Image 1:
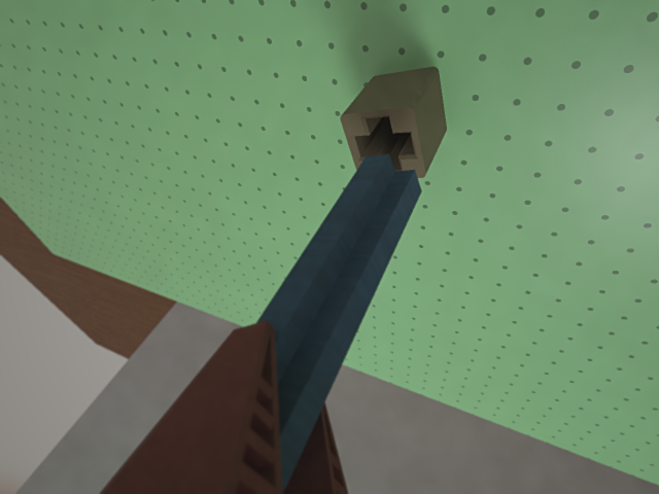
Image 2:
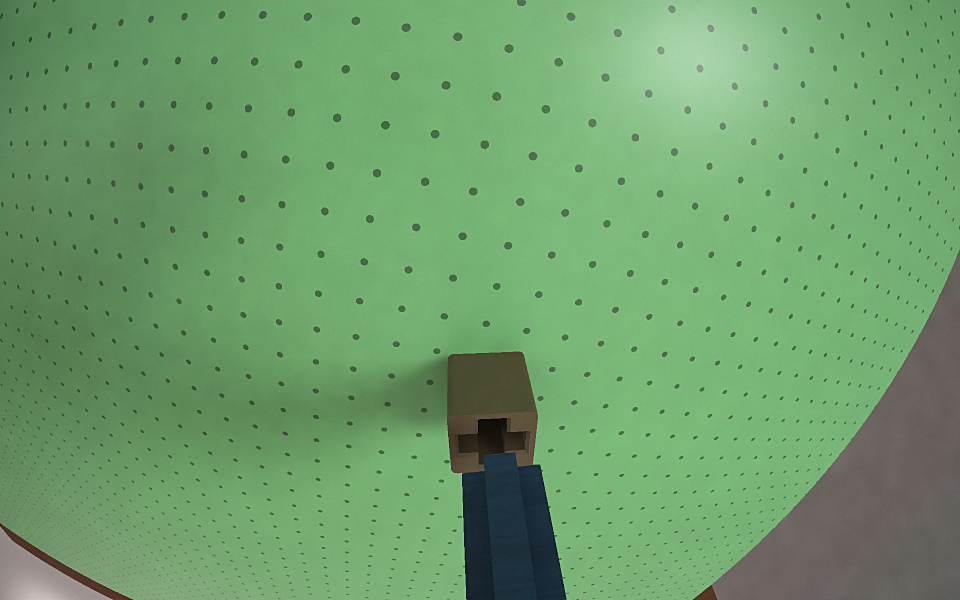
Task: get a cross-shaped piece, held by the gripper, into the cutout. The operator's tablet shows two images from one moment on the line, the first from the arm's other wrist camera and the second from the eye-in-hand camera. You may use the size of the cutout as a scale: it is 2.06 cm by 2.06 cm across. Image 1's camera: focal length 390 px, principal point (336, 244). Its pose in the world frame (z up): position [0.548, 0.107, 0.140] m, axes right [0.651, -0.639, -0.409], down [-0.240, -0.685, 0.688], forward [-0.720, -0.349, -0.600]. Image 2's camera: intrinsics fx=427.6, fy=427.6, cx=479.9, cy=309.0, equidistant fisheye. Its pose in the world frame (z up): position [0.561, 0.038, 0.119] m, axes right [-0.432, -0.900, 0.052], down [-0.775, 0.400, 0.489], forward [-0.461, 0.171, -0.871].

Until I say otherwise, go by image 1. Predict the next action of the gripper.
Turn the cross-shaped piece 5 degrees clockwise, as seen from its tail end. Shift the cross-shaped piece 7.3 mm left and 4.6 mm away from the camera. Then slide it straight in.
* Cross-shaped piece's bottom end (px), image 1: (388, 181)
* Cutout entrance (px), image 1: (383, 146)
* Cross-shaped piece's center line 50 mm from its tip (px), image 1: (316, 311)
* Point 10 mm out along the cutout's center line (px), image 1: (372, 163)
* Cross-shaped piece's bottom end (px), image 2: (501, 475)
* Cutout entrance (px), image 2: (492, 444)
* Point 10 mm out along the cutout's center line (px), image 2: (495, 470)
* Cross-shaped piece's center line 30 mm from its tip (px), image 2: (513, 579)
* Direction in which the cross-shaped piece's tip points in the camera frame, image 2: [-0.05, -0.49, 0.87]
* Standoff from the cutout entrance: 18.9 mm
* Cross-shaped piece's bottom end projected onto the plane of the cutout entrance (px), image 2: (495, 425)
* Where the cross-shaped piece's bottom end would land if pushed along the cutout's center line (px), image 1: (407, 147)
